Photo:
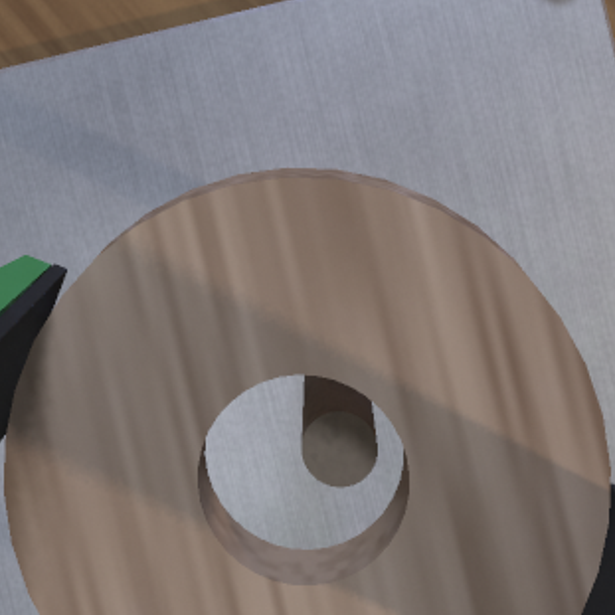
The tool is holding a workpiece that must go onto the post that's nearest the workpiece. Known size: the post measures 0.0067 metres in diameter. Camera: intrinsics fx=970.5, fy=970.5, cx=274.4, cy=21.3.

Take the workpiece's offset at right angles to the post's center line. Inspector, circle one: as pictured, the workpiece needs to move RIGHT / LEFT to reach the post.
Right
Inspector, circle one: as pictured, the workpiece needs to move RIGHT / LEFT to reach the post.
Right
